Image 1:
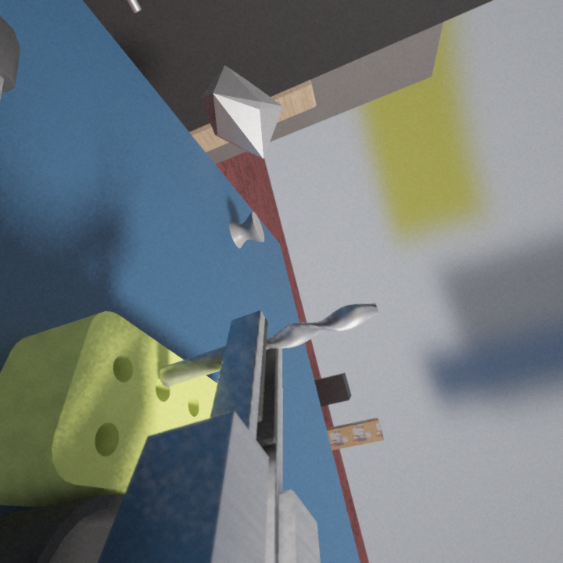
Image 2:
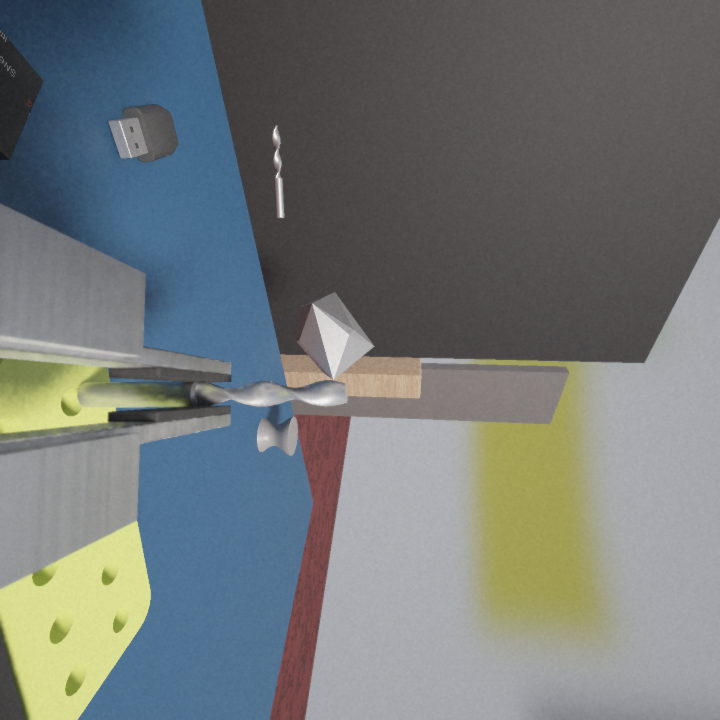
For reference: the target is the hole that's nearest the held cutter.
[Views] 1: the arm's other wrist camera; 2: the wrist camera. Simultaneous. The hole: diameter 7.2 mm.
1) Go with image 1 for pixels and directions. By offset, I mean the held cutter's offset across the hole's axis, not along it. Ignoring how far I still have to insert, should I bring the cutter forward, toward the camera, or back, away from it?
I should bring it forward.
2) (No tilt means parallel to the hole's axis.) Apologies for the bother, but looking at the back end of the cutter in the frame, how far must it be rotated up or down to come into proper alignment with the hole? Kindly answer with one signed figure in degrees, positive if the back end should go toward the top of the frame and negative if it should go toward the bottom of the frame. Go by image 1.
-3°
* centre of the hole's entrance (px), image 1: [163, 389]
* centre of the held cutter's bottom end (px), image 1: [164, 377]
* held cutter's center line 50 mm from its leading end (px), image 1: [314, 328]
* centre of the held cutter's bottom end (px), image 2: [84, 394]
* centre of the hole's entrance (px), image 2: [72, 402]
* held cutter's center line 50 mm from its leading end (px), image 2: [273, 393]
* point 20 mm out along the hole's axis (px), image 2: [147, 405]
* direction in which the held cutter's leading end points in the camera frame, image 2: [-1.00, 0.01, 0.08]
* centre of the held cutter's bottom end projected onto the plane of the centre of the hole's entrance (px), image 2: [83, 394]
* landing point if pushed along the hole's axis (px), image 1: [163, 377]
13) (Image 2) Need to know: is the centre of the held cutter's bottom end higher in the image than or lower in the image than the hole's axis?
higher
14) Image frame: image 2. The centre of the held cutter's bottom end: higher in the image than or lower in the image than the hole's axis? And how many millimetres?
higher, 2 mm
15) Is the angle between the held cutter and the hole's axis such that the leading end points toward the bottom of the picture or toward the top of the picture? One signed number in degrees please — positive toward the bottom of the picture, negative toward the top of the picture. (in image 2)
2
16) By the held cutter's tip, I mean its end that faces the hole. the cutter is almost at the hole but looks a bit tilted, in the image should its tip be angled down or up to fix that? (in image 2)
its tip should be angled up.
